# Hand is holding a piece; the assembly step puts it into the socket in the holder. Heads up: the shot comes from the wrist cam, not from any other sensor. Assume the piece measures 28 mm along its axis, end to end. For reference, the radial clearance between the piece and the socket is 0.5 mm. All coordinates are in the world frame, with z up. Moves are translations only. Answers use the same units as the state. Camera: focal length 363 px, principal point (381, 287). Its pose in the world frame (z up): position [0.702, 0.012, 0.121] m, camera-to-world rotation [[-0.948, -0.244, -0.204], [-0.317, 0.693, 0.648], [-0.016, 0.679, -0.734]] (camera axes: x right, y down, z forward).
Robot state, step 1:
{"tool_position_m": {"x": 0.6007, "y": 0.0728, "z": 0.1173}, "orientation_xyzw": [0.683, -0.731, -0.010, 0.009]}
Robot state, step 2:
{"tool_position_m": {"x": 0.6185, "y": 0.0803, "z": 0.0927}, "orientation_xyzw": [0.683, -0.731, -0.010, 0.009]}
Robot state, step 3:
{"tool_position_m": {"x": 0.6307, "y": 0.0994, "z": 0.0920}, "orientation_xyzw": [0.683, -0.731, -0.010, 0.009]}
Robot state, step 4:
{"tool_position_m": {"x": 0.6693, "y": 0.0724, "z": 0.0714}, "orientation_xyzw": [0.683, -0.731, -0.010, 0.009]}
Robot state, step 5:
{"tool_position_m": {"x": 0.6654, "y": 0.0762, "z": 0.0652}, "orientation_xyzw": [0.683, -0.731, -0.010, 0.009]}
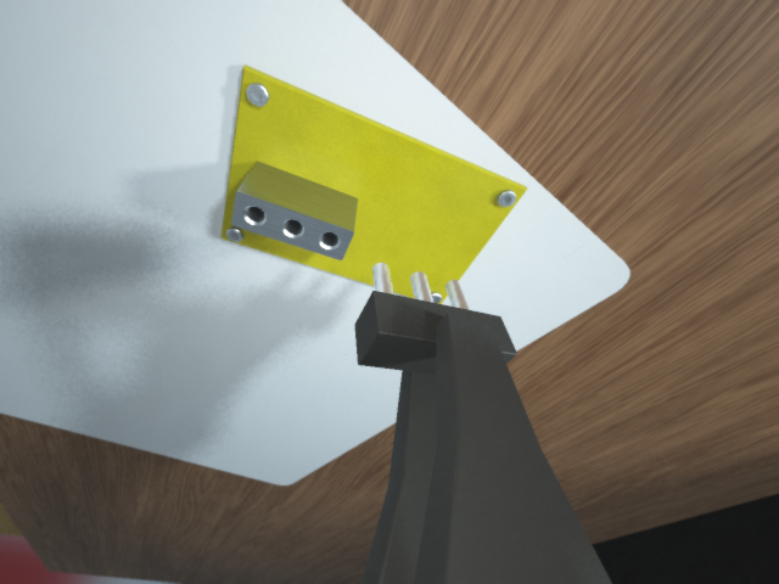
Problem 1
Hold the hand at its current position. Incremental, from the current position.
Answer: {"x": 0.0000, "y": 0.0000, "z": 0.0000}

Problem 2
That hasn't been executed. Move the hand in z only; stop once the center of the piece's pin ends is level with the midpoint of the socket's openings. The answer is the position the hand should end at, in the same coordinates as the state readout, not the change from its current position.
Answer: {"x": 0.6654, "y": 0.0762, "z": 0.0486}

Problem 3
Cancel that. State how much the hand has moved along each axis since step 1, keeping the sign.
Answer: {"x": 0.0647, "y": 0.0034, "z": -0.0521}

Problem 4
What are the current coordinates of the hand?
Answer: {"x": 0.6654, "y": 0.0762, "z": 0.0652}
